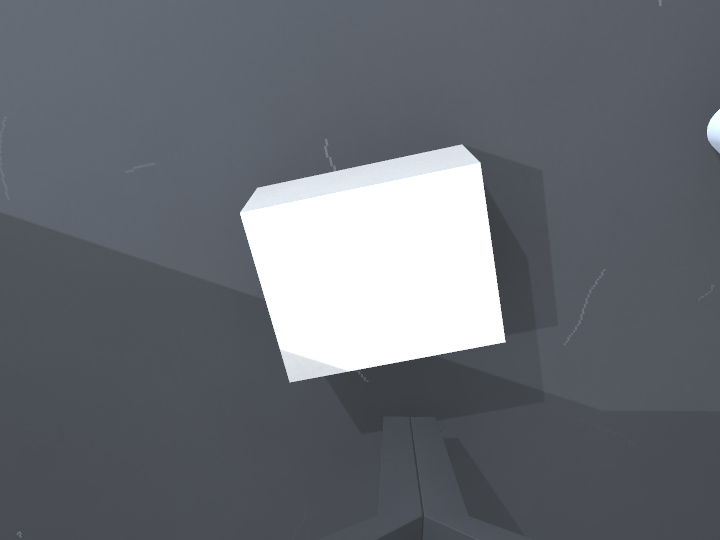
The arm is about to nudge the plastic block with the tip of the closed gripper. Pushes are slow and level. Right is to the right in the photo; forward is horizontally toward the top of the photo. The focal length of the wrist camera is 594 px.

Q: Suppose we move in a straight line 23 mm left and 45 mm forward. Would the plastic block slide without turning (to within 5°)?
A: No
